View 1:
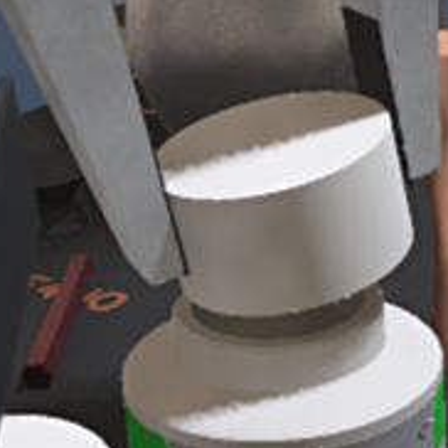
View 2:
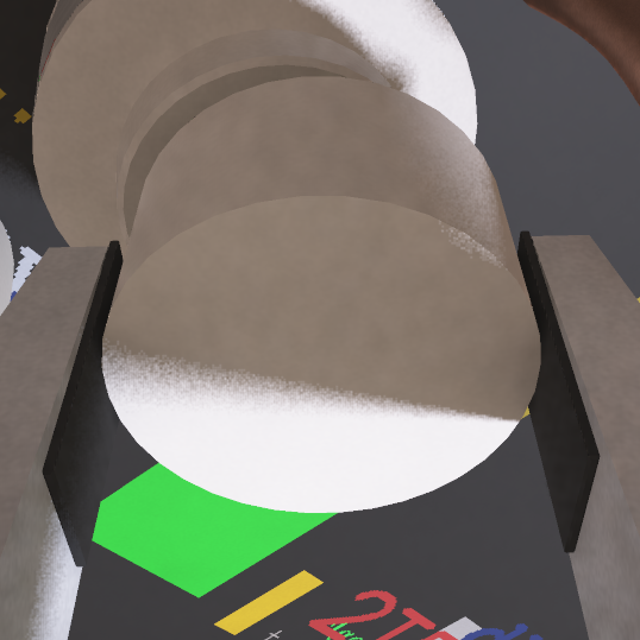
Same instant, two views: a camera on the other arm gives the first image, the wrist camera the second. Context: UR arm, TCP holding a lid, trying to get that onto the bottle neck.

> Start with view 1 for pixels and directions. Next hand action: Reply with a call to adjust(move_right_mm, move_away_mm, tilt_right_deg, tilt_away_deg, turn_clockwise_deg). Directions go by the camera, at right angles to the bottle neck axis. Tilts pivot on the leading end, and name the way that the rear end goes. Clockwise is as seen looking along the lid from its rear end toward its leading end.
adjust(-4.4, -1.2, 9, 4, 0)
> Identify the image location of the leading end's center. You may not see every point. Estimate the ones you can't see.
[296, 254]
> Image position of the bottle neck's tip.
[278, 300]
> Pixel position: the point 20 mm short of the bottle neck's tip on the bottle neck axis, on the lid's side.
[271, 209]
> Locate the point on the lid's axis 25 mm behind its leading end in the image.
[268, 143]
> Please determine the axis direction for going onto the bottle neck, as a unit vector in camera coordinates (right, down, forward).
[0.05, 0.93, 0.36]
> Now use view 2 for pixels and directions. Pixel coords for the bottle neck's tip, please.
[277, 206]
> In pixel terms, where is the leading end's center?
[321, 244]
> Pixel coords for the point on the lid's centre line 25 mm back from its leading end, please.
[323, 376]
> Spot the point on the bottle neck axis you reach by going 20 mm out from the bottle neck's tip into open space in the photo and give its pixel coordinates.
[300, 295]
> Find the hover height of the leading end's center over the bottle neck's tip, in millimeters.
9.4 mm
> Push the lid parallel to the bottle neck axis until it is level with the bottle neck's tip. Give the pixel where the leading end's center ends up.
[309, 206]
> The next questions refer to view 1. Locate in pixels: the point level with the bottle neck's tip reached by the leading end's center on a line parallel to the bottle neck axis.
[299, 296]
